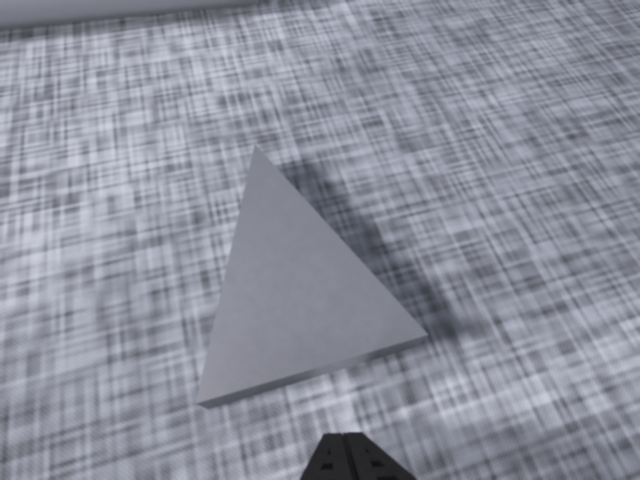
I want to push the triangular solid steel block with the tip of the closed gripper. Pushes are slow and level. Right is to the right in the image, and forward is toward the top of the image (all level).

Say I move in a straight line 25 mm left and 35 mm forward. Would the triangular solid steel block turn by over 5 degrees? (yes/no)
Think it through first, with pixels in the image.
The push goes from [343, 451] to [256, 317].
In the image, it goes mostly up.
The center of mass is at [293, 287].
The push's line passes left of the center of mass.
Pushing up, left of the center of mass, turns it clockwise.
Answer: yes

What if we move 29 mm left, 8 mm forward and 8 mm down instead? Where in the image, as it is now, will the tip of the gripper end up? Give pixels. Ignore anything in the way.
[235, 421]
